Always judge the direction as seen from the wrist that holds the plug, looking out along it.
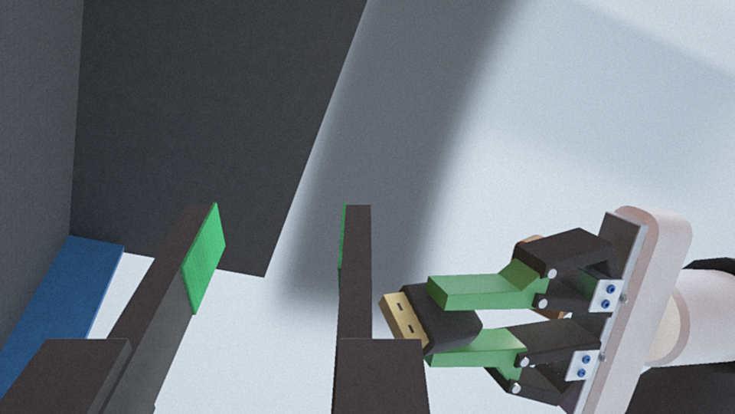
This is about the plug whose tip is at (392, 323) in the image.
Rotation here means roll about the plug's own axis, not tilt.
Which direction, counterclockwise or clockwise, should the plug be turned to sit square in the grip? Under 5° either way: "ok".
Clockwise
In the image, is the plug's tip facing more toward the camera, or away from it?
Toward
